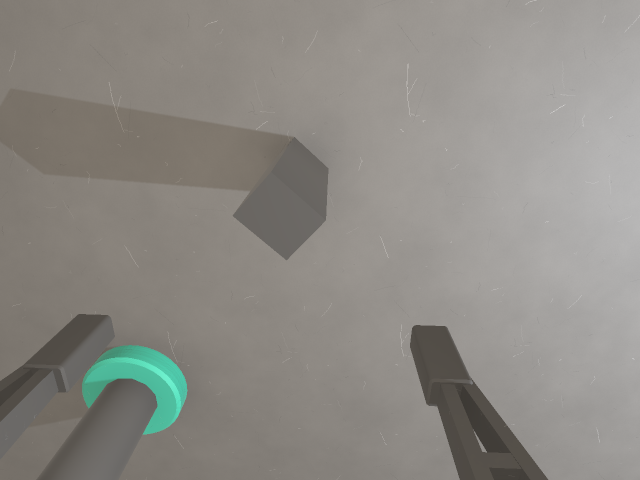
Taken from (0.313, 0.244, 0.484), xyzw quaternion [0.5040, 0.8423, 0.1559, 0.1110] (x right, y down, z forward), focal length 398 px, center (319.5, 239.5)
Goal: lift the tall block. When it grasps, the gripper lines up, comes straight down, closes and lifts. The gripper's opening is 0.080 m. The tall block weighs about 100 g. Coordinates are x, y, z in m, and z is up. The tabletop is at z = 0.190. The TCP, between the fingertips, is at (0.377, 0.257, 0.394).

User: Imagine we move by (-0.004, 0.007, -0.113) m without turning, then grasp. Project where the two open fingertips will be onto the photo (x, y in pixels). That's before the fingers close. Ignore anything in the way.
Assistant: (236, 203) and (386, 207)

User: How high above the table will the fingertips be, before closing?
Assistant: 0.091 m

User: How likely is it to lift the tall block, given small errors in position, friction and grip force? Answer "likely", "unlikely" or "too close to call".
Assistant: too close to call
